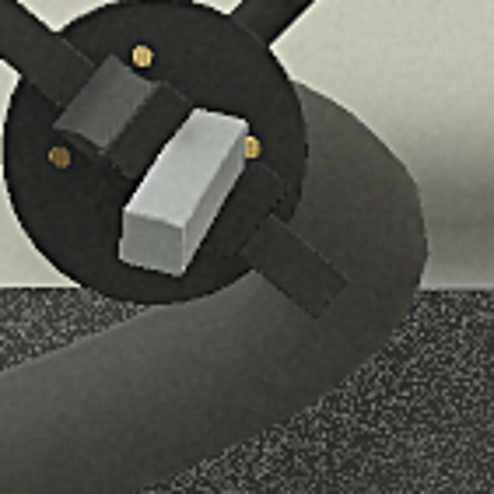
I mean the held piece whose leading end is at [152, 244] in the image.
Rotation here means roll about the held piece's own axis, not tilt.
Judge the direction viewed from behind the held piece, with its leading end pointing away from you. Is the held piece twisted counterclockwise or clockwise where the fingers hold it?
Clockwise
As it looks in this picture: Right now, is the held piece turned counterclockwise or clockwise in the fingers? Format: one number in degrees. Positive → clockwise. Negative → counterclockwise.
-32
